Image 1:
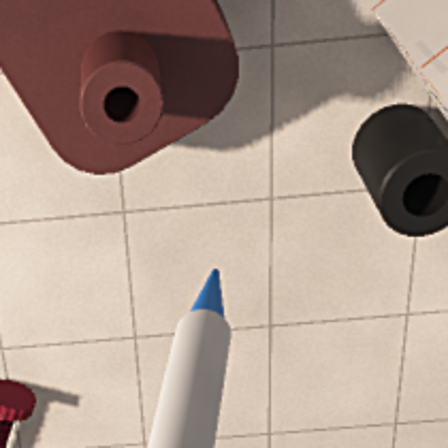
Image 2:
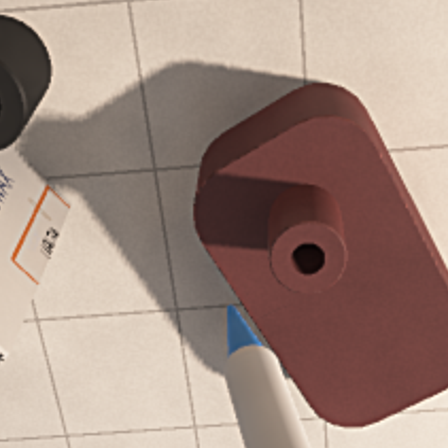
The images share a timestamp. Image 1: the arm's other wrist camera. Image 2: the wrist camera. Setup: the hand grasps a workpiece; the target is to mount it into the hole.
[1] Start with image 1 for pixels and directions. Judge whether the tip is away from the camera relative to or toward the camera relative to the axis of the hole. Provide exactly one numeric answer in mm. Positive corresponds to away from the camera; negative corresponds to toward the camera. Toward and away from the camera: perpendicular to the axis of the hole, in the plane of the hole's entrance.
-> 14
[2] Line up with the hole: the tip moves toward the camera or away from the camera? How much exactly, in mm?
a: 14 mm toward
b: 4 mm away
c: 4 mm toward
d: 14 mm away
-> a
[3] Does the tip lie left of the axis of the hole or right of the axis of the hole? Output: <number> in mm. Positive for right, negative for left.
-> 12
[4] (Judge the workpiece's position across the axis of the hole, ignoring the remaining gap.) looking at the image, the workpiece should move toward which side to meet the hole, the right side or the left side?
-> the left side
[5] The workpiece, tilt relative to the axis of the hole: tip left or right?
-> Right
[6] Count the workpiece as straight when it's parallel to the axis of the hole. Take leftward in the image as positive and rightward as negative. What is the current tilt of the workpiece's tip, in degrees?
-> -10.4°
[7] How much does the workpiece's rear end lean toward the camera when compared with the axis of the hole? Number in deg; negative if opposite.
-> 2.0
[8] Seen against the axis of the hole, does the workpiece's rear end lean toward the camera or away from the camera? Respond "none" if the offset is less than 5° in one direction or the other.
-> none
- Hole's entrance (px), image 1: (121, 104)
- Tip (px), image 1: (215, 272)
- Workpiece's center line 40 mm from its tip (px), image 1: (187, 413)
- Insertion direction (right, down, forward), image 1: [-0.01, -0.61, 0.79]
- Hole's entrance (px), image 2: (308, 259)
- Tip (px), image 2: (230, 308)
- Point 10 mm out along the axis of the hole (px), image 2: (309, 280)
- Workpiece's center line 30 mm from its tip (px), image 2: (264, 408)
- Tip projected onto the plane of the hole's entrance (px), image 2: (237, 202)
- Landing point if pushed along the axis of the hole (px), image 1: (193, 164)
